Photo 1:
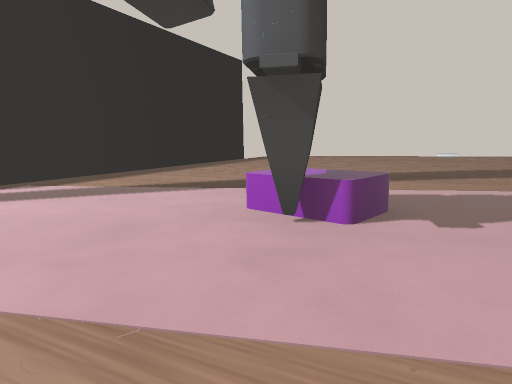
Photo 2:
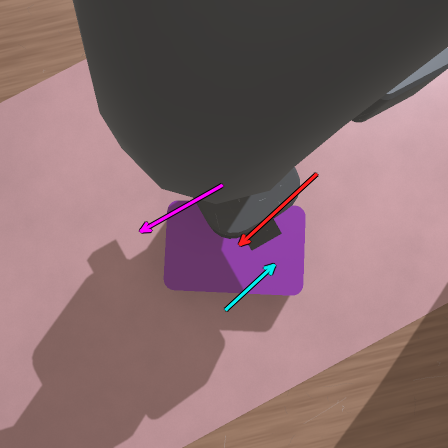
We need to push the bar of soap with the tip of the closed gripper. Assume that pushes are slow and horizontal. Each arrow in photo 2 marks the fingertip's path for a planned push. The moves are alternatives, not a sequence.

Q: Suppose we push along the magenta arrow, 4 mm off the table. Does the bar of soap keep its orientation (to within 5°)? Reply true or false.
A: false

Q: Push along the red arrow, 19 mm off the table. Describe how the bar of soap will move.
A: It slides, and turns clockwise by about 15° (seen from above).

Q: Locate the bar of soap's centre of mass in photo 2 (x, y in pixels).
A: [234, 247]
